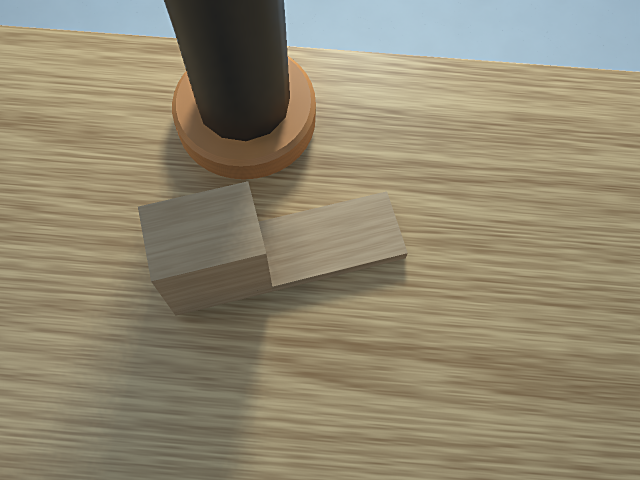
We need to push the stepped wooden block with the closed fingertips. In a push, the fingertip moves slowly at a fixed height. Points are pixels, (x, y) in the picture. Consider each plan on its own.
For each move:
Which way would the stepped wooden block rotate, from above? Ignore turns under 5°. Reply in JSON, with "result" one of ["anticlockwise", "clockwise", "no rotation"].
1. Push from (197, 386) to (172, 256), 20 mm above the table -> {"result": "clockwise"}
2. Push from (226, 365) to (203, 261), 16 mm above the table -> {"result": "clockwise"}
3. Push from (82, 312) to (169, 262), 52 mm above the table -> {"result": "no rotation"}
